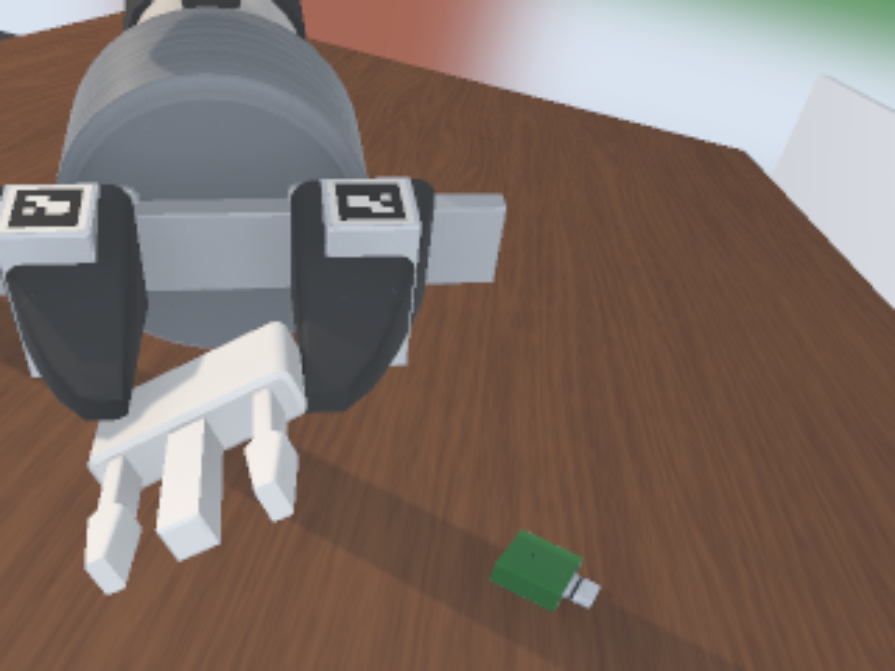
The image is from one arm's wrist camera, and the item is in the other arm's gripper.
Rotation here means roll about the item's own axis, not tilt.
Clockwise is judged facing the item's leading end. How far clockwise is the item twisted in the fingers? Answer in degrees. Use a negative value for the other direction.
-26
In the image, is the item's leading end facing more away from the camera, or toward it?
Toward
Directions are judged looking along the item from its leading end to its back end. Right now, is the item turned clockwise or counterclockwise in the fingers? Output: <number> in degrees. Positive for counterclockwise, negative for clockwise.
26
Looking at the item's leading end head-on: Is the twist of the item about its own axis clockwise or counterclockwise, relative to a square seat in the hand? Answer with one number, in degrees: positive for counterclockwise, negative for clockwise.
26
